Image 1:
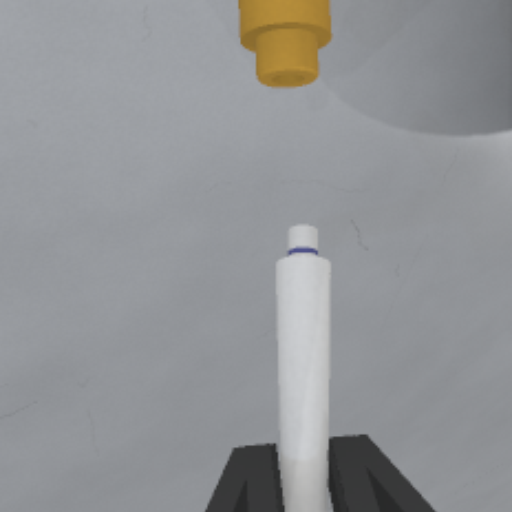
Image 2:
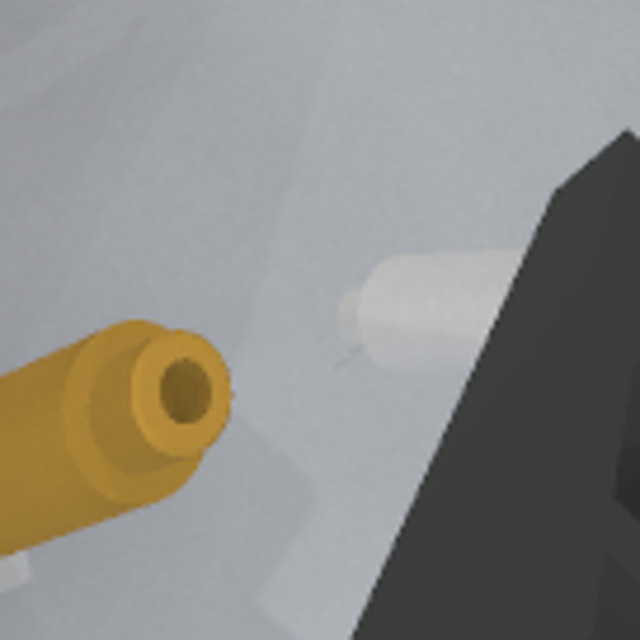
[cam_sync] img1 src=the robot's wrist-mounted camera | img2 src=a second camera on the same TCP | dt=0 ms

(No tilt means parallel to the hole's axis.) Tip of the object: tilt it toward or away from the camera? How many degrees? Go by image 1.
Toward, 13°
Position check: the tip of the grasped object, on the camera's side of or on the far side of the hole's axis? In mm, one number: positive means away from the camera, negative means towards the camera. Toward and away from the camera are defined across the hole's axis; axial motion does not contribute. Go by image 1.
-1
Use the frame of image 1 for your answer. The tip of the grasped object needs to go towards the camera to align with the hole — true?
no
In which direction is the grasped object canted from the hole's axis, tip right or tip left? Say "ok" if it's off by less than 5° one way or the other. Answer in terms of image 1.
ok
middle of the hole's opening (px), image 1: (288, 79)
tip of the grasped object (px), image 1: (302, 230)
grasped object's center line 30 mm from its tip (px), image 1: (304, 483)
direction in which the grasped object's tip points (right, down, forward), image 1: [0.00, -0.91, 0.42]
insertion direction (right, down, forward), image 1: [-0.05, -0.98, 0.21]
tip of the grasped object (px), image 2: (361, 316)
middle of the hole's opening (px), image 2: (185, 391)
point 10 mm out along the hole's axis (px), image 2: (275, 354)
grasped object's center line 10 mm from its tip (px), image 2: (459, 309)
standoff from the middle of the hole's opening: 20 mm
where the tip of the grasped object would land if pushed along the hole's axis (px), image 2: (171, 393)
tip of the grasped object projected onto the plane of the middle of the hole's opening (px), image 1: (294, 77)
